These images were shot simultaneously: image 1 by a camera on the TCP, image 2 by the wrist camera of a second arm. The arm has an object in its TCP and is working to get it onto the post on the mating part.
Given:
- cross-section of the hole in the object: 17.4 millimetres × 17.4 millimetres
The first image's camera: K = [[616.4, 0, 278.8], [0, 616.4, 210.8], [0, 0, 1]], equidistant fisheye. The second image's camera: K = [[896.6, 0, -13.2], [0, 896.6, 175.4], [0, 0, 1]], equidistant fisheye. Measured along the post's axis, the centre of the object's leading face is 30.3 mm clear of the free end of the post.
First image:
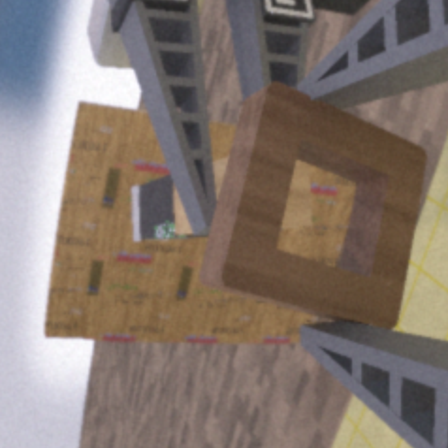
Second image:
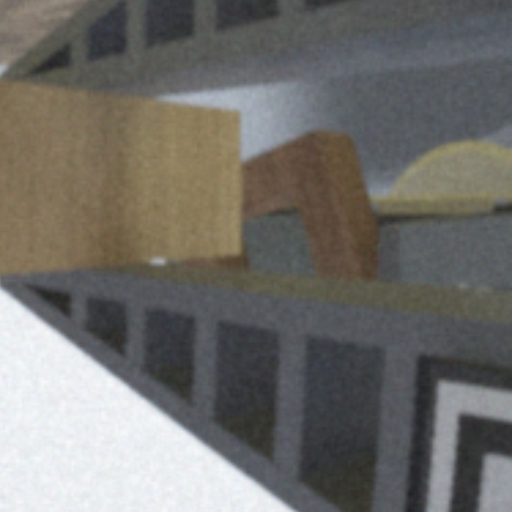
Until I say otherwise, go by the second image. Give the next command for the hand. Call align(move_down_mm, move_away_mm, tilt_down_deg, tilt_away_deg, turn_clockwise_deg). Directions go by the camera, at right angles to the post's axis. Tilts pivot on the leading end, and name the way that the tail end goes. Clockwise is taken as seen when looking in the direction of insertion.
align(-11.2, -7.9, -1, 2, -18)
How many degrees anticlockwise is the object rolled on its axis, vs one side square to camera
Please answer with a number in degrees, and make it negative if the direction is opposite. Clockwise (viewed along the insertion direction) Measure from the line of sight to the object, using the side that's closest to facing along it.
-12.1
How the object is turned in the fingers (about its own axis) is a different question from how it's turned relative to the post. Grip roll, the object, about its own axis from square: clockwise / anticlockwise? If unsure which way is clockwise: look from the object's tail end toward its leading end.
clockwise
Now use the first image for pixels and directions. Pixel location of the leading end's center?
x=306, y=215
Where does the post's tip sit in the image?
x=278, y=189
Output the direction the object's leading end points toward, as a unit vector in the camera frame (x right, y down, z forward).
[-0.46, 0.10, 0.88]
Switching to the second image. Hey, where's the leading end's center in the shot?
x=262, y=261
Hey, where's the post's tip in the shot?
x=184, y=182
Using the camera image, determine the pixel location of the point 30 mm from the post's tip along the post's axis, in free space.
x=302, y=184
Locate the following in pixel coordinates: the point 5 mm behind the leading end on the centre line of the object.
x=279, y=260
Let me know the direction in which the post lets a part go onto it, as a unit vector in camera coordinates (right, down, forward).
[-0.75, -0.02, -0.66]
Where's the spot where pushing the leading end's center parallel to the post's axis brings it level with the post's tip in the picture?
x=138, y=274
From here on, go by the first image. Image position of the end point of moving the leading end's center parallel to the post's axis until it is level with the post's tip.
x=231, y=223
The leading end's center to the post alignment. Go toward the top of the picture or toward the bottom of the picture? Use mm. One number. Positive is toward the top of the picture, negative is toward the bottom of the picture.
6
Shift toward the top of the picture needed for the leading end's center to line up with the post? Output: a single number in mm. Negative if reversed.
6
